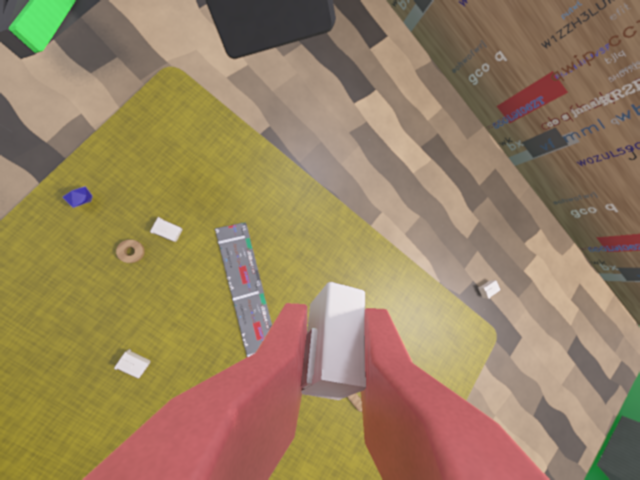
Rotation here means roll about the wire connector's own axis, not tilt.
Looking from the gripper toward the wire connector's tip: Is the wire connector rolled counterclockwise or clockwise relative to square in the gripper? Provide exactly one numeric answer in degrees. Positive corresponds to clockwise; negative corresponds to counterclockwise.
22

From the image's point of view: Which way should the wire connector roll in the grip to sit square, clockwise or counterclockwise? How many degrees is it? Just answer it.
Counterclockwise, 22°

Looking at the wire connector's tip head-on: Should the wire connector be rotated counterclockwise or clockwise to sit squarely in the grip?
Clockwise

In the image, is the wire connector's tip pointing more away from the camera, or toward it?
Away

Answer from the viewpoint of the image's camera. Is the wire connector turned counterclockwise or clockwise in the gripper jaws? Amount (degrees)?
Clockwise, 22°
